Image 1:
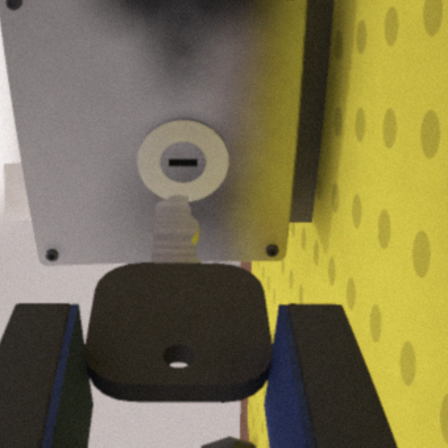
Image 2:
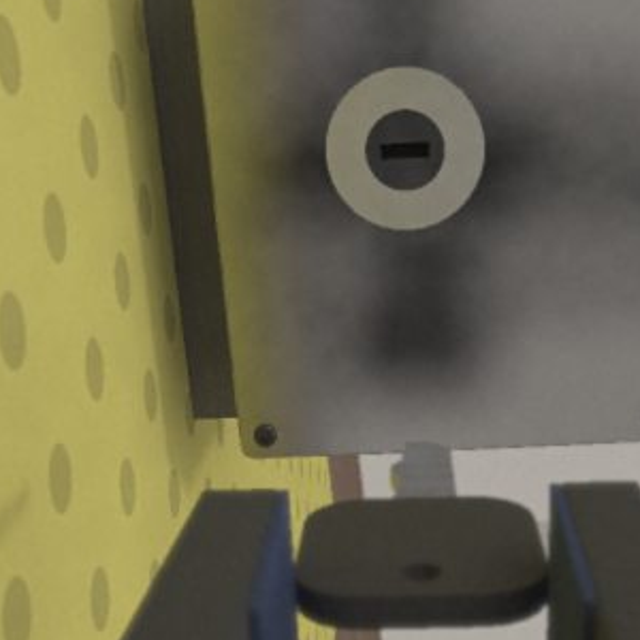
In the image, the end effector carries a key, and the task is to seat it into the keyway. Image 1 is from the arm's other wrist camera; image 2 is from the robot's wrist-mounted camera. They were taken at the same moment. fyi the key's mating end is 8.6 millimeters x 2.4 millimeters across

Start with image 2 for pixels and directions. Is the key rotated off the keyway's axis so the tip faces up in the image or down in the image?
down

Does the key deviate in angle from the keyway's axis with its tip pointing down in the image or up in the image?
down

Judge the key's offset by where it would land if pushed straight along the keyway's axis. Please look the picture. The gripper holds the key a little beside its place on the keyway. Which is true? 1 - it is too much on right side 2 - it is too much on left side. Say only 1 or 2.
1

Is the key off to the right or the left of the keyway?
It's off to the right.

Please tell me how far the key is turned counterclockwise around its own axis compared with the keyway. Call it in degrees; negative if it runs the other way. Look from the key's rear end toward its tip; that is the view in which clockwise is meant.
-1

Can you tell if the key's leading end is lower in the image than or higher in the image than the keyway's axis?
lower

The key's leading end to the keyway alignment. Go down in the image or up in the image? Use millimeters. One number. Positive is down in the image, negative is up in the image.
-28.2
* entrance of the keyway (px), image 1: (183, 162)
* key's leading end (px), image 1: (180, 201)
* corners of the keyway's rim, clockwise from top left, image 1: (168, 158), (197, 158), (197, 166), (168, 166)
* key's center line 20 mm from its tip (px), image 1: (179, 268)
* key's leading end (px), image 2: (415, 450)
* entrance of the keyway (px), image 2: (405, 150)
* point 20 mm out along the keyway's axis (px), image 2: (404, 165)
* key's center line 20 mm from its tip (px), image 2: (418, 508)
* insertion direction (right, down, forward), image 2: [0.01, -0.36, 0.93]
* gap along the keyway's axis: 77.7 mm
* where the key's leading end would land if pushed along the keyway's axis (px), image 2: (413, 301)
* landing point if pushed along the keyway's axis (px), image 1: (180, 78)
